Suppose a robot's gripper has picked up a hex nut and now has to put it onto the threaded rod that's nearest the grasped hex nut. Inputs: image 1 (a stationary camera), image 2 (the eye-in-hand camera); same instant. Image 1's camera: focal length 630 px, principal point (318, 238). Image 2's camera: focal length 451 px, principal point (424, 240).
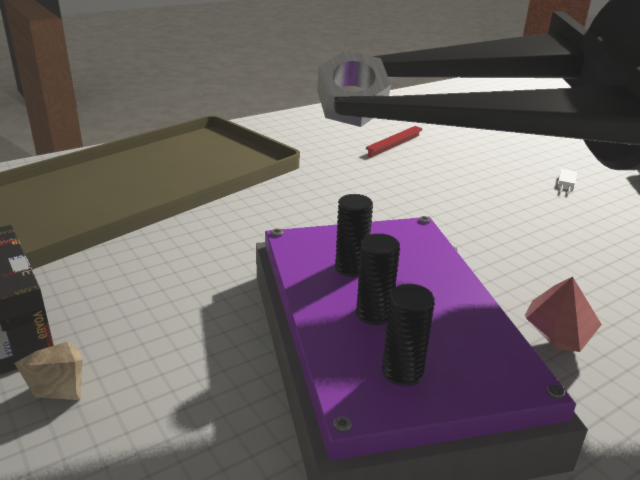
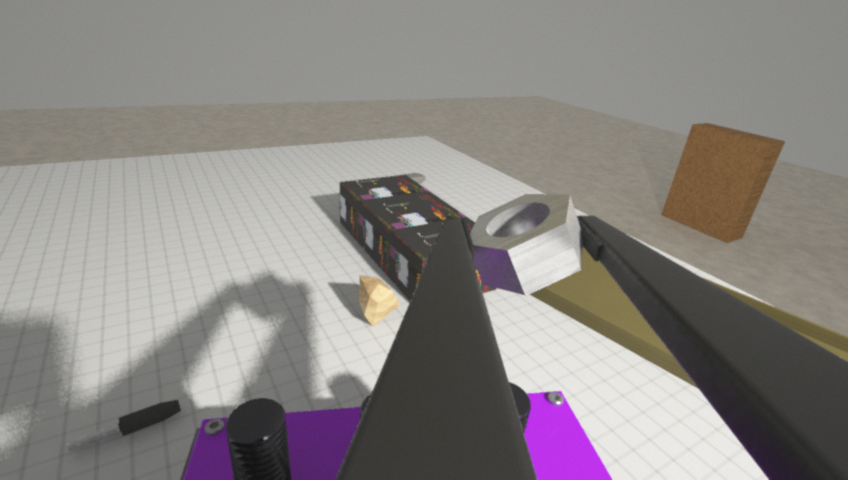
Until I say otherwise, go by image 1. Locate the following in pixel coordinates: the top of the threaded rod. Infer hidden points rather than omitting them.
(355, 201)

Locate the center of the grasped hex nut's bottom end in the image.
(351, 100)

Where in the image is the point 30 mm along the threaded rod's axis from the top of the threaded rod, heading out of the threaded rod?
(360, 137)

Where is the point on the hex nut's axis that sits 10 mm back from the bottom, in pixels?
(353, 82)

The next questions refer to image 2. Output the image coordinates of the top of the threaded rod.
(505, 397)

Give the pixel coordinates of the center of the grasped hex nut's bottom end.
(533, 262)

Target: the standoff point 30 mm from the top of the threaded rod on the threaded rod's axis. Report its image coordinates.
(522, 318)

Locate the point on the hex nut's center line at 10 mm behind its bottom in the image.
(521, 231)

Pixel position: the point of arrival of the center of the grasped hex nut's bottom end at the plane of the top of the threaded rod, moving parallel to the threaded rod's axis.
(506, 387)

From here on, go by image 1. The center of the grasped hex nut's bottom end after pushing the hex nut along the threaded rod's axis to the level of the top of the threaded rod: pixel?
(345, 199)

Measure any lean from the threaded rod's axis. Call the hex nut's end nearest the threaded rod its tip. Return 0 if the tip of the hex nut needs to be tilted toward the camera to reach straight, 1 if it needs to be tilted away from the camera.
0

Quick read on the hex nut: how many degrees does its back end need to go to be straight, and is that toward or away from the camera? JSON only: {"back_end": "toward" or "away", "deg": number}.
{"back_end": "away", "deg": 28}

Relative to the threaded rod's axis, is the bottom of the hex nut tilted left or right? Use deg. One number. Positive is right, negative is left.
-1

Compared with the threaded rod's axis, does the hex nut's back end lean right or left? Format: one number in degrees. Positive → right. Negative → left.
+1

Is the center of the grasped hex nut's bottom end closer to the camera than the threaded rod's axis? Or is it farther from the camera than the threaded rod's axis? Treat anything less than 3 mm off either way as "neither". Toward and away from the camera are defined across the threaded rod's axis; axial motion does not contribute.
neither

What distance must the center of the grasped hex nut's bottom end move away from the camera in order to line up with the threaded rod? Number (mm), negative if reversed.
-0.5
